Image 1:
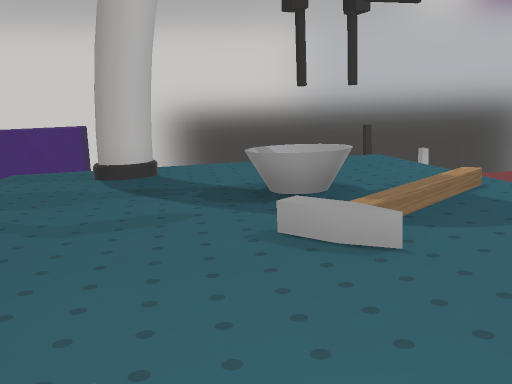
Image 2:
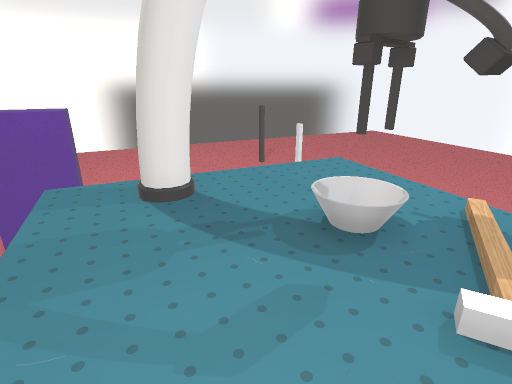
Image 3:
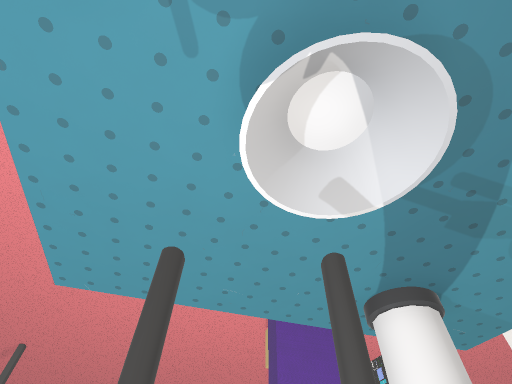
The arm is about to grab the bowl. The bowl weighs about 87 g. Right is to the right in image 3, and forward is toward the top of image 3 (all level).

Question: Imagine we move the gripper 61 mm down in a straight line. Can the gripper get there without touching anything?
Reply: Yes.
